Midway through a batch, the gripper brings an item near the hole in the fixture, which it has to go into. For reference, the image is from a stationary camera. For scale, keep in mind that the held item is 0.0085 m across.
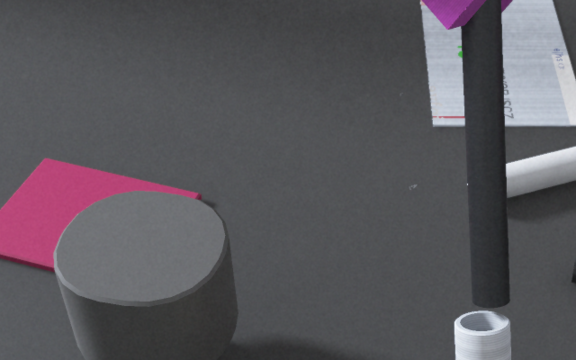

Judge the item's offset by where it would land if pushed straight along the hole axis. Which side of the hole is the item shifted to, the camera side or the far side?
The far side, 4 mm.

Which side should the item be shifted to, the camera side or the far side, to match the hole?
The camera side, 4 mm.

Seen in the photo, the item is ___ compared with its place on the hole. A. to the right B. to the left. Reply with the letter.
A

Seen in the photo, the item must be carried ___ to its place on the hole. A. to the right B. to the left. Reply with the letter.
B
